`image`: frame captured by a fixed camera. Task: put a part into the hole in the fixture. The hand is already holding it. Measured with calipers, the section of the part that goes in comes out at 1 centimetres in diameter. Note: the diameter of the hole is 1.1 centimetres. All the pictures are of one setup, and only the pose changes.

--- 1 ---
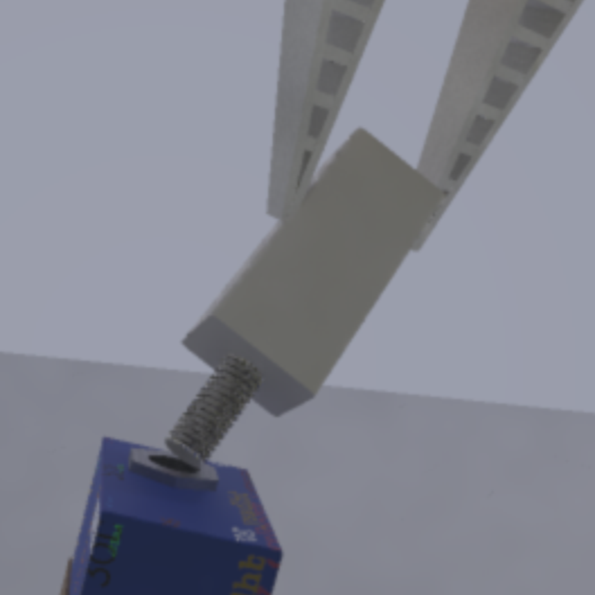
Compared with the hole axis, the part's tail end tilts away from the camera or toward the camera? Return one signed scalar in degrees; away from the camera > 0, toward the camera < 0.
28
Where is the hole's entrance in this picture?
(174,463)
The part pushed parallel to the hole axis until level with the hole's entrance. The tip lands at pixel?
(179,466)

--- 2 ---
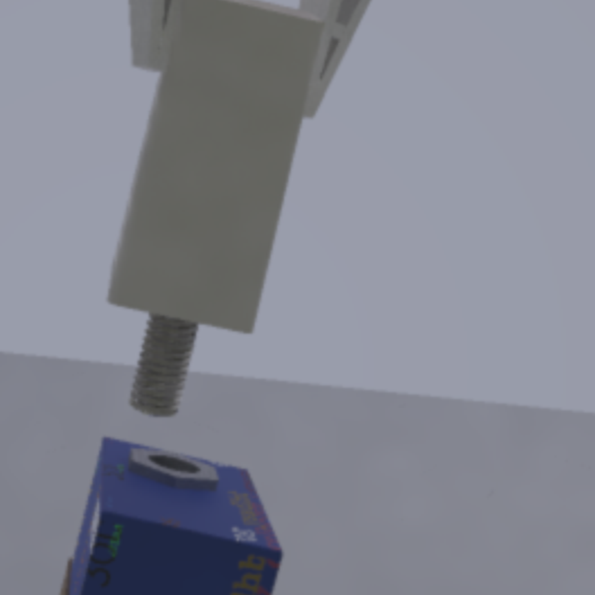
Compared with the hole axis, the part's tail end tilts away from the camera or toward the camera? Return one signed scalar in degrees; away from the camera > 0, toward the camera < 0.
-11
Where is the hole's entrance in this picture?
(174,463)
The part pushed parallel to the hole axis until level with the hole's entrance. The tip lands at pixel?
(137,468)

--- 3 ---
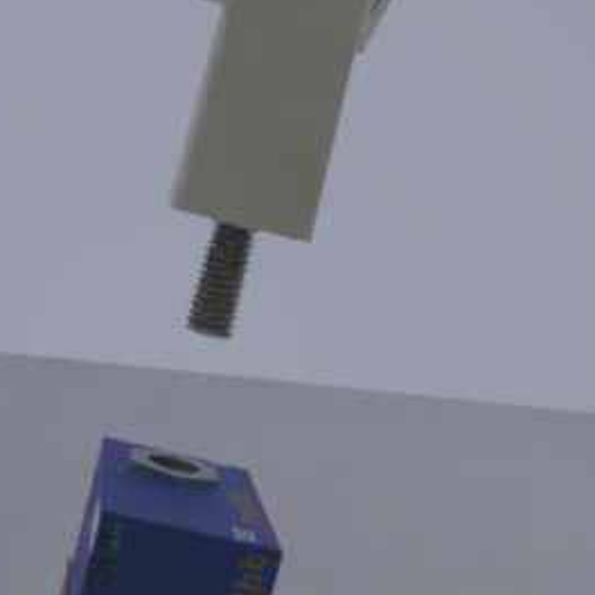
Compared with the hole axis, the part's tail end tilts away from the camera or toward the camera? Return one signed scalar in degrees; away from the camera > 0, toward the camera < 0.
0
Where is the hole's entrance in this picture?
(174,463)
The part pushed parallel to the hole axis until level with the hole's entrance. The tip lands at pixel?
(174,463)

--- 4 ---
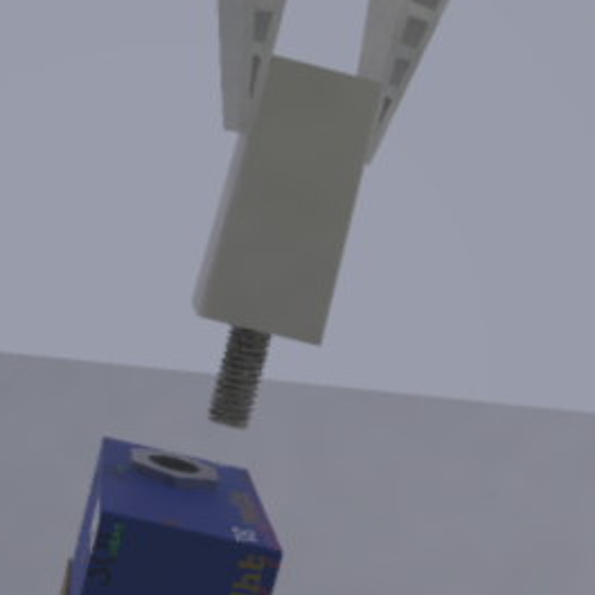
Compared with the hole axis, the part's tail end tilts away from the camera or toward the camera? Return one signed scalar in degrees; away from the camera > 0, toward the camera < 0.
0
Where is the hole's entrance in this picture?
(174,463)
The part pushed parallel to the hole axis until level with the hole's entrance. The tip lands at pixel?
(219,452)

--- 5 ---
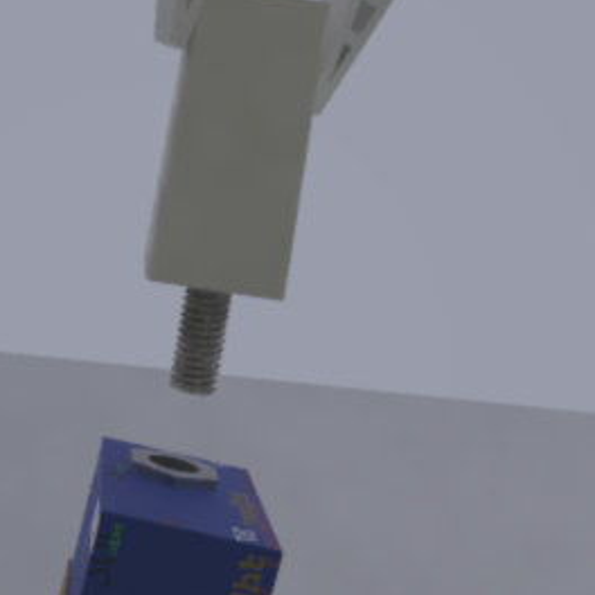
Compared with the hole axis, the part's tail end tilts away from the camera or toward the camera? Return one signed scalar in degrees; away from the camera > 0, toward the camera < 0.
-5
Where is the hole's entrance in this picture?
(174,463)
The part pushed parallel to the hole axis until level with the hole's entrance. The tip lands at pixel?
(173,463)

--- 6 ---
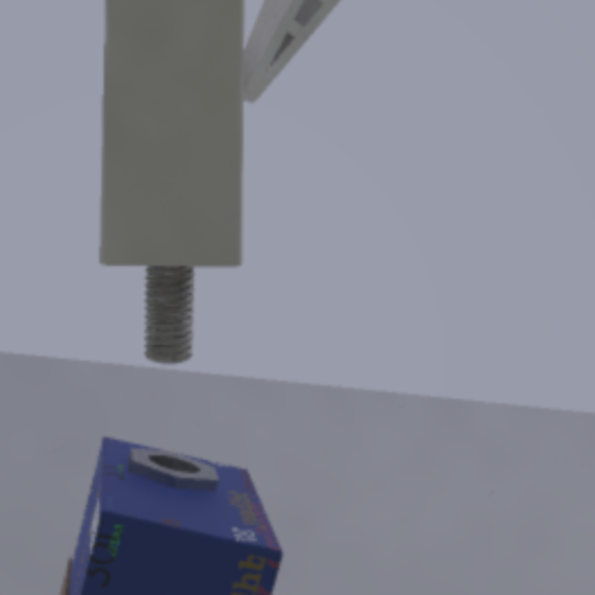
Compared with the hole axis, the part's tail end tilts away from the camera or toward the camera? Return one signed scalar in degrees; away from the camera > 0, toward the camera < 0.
-12
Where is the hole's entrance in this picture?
(174,463)
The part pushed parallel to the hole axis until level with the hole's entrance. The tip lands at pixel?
(143,454)

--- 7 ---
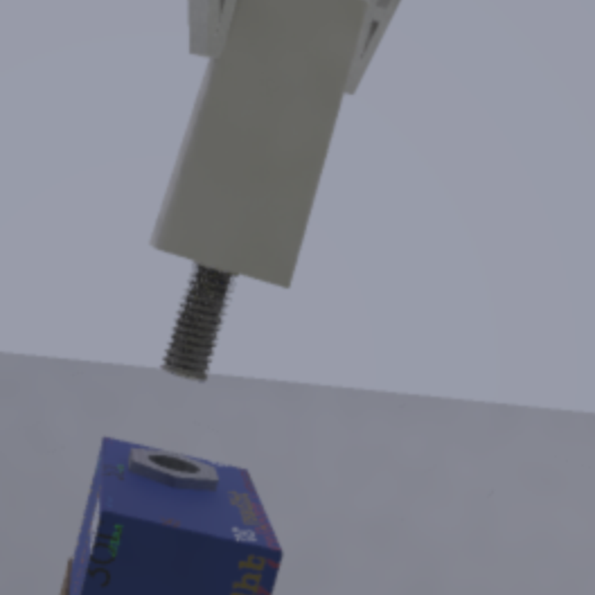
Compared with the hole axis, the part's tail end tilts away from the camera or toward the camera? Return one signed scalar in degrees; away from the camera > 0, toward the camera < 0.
3
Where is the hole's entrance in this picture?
(174,463)
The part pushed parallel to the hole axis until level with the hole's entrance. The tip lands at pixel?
(160,463)

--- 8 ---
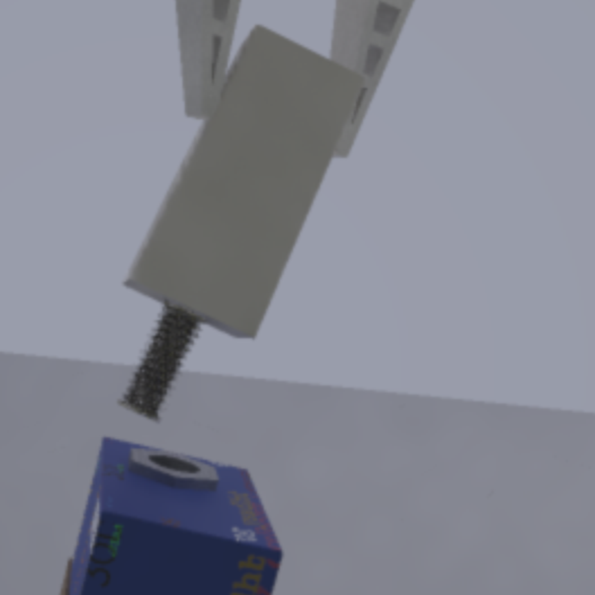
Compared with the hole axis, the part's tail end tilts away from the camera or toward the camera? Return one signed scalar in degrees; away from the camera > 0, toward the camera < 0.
10
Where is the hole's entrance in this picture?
(174,463)
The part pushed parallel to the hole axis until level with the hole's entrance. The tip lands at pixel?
(127,455)
